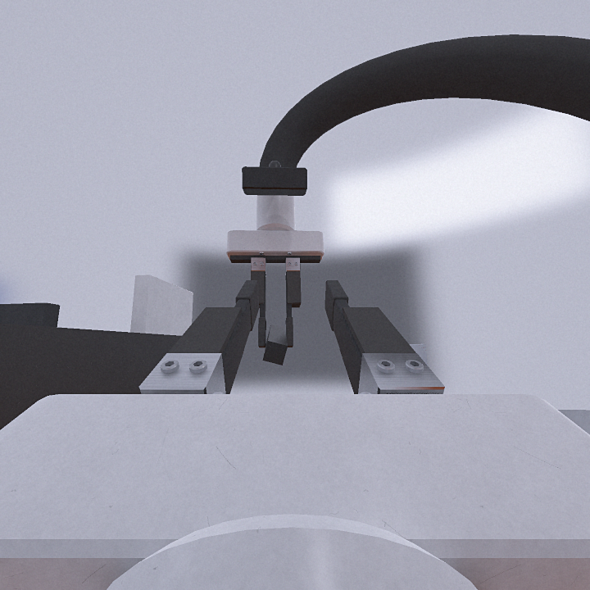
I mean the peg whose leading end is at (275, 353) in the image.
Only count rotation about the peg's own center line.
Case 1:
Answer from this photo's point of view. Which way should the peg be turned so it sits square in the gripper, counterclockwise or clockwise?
counterclockwise
